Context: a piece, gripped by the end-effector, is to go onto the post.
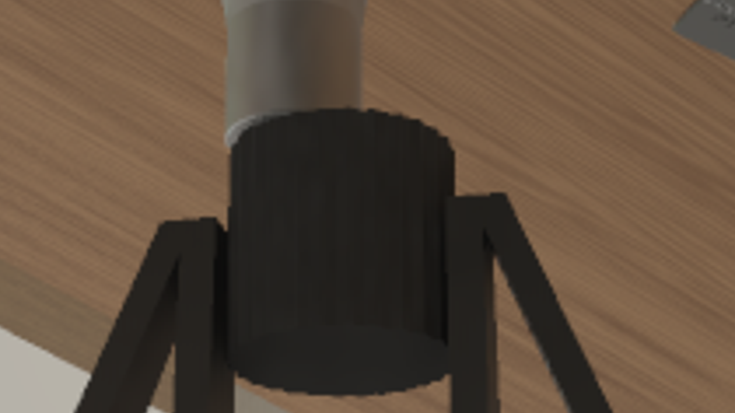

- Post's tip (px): (294, 142)
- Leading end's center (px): (341, 156)
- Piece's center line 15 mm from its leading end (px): (342, 348)
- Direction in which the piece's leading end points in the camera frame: [0.00, -0.93, 0.37]
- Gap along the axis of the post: 2 mm
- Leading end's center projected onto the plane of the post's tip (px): (341, 129)
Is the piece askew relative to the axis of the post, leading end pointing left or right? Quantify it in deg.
0°
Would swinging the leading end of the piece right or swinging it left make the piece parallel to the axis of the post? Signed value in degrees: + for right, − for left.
0
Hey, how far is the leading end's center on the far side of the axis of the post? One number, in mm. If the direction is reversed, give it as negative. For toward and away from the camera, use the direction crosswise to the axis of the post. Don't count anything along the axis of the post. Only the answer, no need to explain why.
-2
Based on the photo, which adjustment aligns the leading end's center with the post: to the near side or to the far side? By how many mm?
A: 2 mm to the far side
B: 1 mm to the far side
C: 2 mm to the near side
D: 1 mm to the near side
A
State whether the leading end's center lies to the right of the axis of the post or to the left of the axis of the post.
Right
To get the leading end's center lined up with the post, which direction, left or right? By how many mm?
Left, 4 mm
